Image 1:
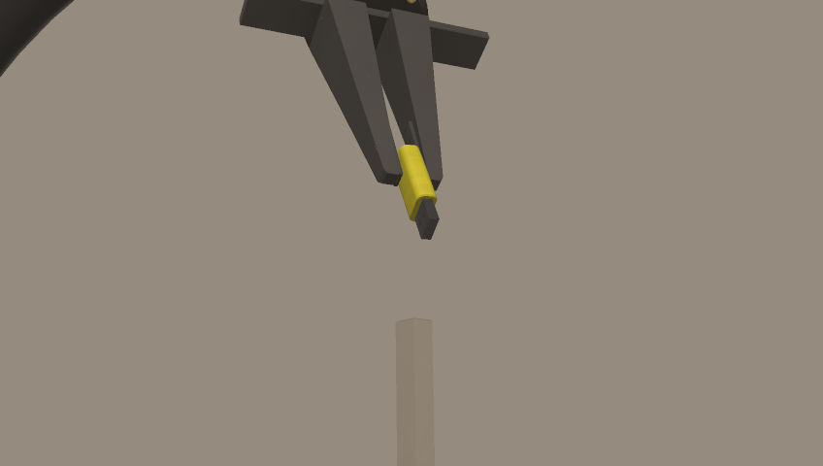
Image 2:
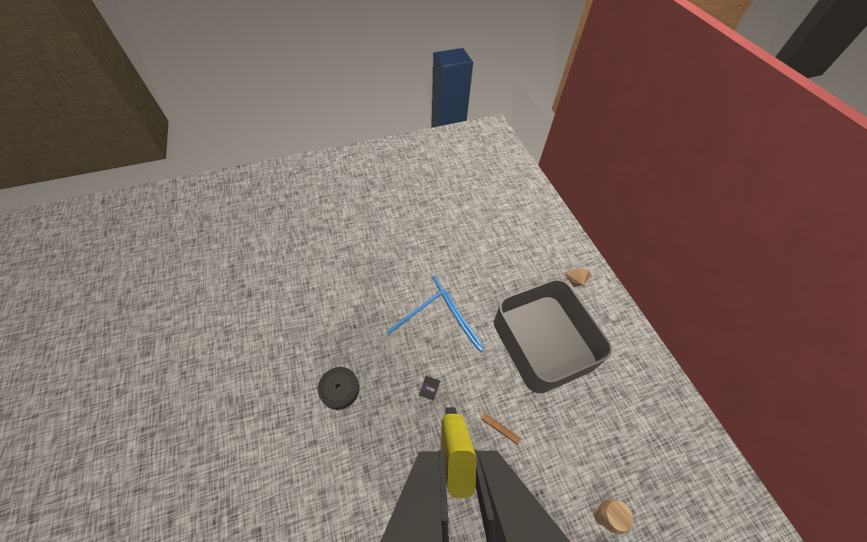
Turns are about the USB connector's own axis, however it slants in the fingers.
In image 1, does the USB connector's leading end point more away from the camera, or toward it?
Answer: Toward
